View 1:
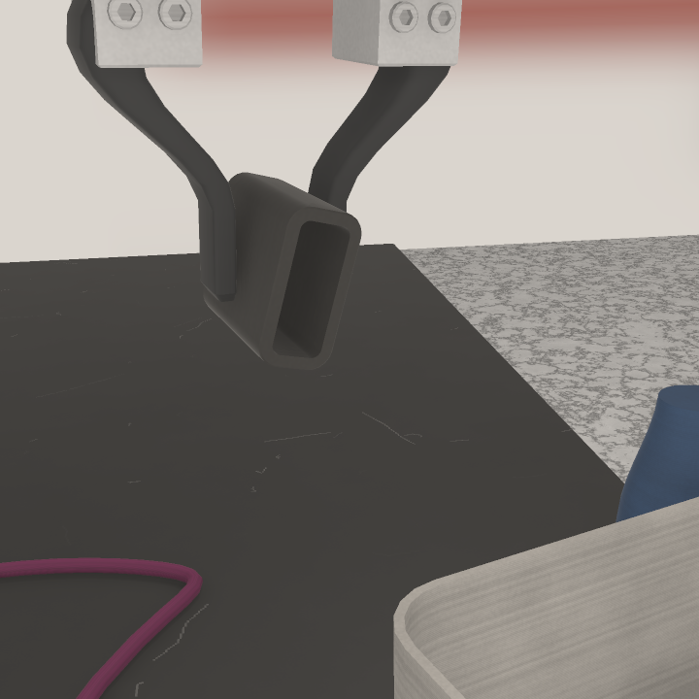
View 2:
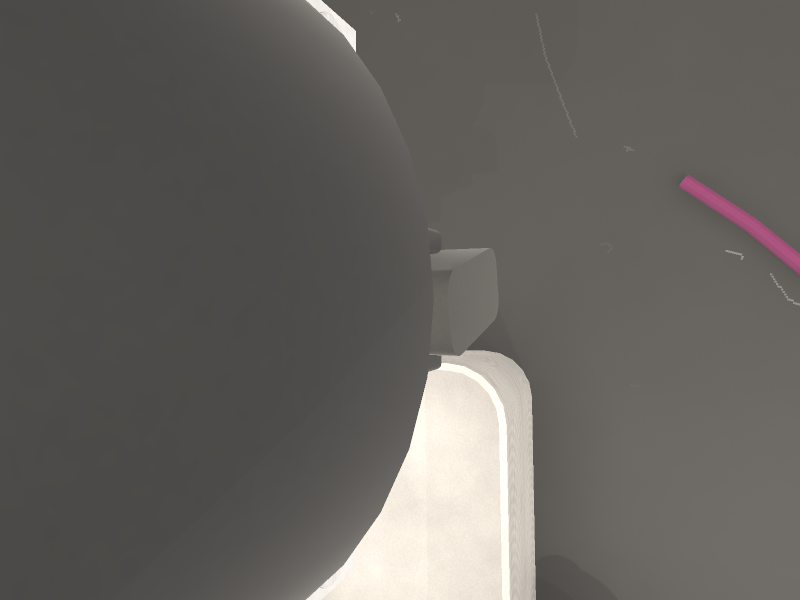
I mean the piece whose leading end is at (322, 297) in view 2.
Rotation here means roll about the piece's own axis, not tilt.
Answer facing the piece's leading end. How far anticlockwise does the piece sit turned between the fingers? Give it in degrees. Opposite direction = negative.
-14
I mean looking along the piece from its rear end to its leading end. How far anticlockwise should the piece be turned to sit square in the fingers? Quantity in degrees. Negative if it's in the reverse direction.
-14
